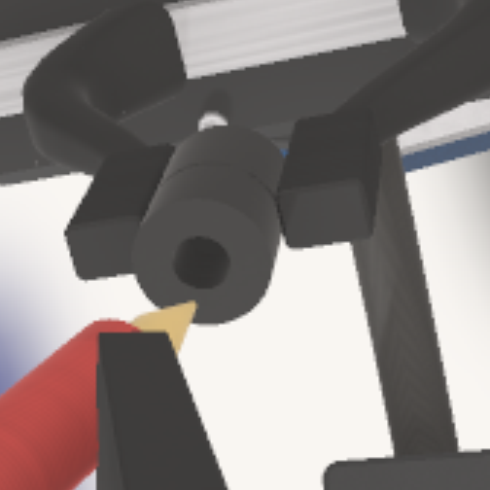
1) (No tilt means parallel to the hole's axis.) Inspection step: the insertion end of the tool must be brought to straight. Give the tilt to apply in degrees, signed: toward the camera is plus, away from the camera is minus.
-5°
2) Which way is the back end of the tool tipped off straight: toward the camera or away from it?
The back end is tipped away from the camera.
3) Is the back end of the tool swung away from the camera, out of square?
Yes
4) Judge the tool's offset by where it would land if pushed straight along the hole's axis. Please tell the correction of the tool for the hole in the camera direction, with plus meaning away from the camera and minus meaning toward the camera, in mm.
+1.4 mm
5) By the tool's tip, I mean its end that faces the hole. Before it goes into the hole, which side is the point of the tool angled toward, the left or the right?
It's angled toward the right.
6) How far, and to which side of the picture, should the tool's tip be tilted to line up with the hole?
17° to the left
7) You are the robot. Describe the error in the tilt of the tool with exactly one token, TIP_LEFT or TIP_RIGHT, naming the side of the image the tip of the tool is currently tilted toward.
TIP_RIGHT
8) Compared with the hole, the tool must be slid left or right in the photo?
Left
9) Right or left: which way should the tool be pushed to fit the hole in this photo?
It should be pushed to the left.
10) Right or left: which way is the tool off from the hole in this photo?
It's off to the right.
